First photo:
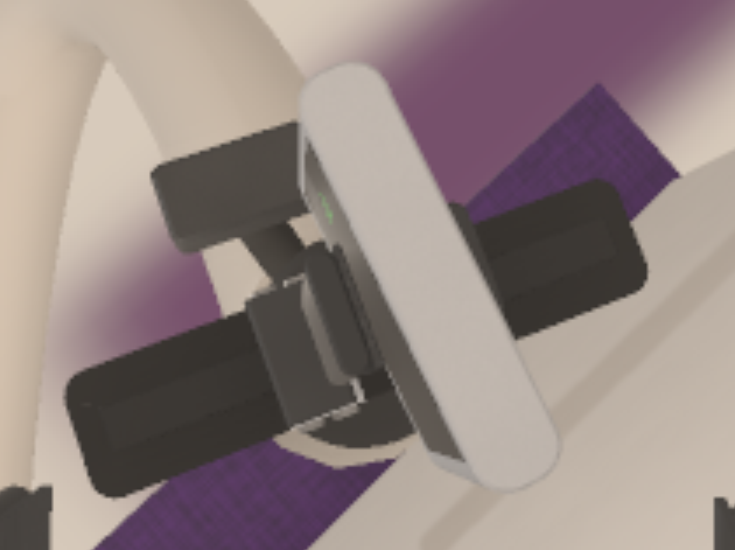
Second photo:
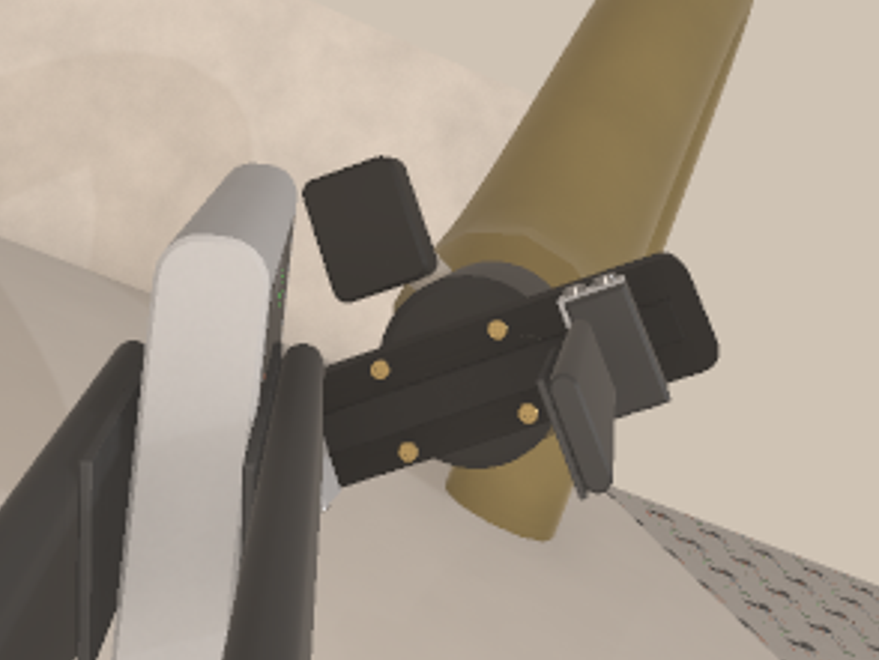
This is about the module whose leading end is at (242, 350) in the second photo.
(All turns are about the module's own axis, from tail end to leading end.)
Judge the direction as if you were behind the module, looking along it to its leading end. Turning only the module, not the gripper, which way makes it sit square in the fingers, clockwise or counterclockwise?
counterclockwise

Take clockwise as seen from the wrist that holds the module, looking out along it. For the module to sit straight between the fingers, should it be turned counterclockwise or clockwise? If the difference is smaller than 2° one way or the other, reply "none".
counterclockwise

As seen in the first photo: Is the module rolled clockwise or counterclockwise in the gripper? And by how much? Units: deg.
counterclockwise, 5°
